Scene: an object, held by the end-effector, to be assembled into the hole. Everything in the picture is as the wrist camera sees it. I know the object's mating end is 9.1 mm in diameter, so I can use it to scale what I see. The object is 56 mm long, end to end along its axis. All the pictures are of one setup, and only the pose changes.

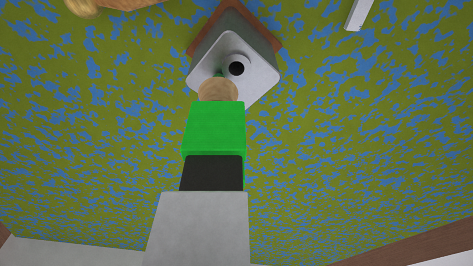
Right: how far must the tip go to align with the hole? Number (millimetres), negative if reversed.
11
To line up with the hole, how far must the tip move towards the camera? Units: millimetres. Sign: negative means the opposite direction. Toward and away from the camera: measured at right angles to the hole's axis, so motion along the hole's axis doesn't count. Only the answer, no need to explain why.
8
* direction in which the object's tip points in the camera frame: [-0.05, -0.70, 0.71]

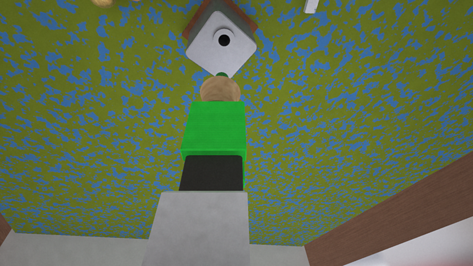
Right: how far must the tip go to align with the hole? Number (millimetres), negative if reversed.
4
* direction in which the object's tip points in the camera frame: [0.00, -0.71, 0.70]

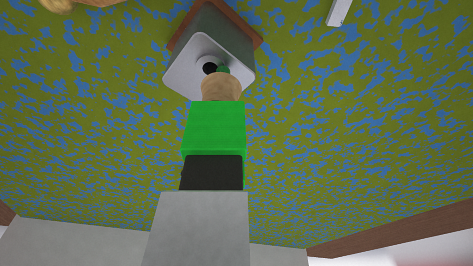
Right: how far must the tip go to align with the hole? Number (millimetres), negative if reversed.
-8
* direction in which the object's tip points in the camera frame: [0.03, -0.78, 0.63]

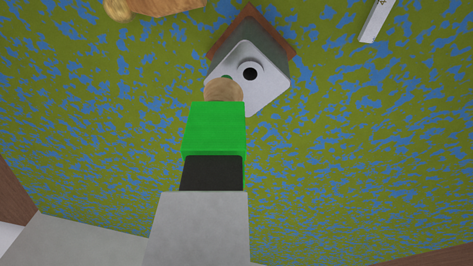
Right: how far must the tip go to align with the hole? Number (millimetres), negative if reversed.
15
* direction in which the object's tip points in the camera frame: [0.07, -0.68, 0.73]

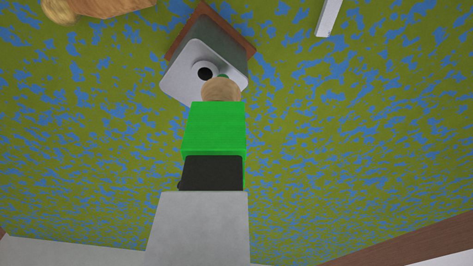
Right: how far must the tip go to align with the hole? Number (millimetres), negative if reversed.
-12
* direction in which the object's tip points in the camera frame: [0.01, -0.70, 0.72]

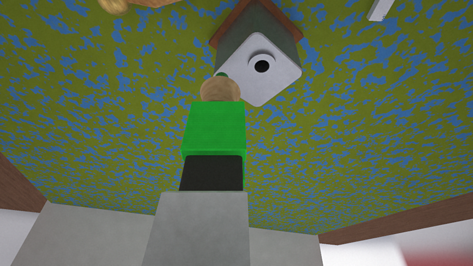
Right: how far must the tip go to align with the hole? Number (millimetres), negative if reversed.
27
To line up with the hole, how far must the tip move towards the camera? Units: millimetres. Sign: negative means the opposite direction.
1
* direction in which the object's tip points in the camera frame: [0.00, -0.71, 0.70]

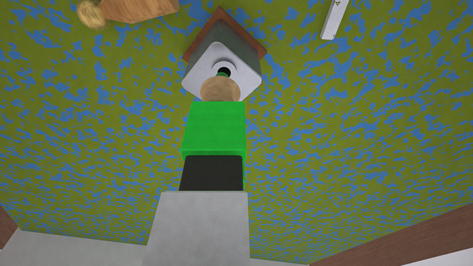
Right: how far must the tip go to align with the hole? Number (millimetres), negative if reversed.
1
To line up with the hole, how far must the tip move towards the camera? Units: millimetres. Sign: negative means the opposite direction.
-8
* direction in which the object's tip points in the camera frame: [0.00, -0.71, 0.70]

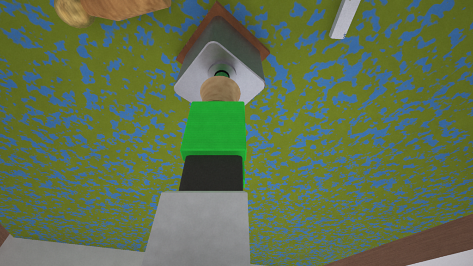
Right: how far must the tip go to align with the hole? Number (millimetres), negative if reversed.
0
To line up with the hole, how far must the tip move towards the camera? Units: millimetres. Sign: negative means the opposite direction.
0
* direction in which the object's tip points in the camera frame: [0.00, -0.71, 0.70]
